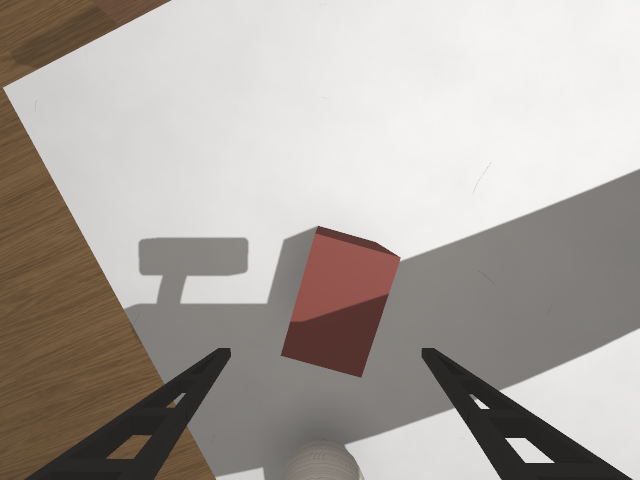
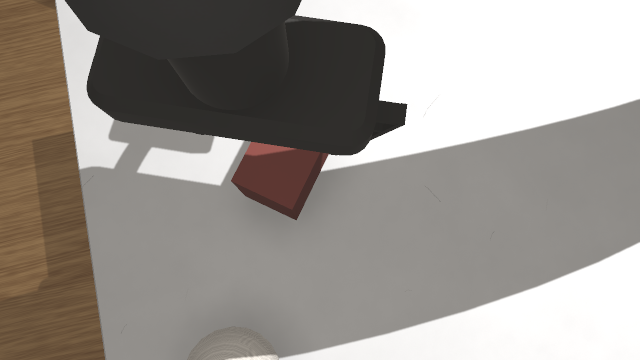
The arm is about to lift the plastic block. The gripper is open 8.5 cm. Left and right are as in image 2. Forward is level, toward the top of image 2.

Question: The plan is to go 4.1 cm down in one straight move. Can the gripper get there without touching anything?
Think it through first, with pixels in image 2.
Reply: Path of the gripper's tip: [267, 141] to [273, 157]
Height above the table: 10.4 cm to 6.3 cm
Nothing is in the way.
Answer: Yes.
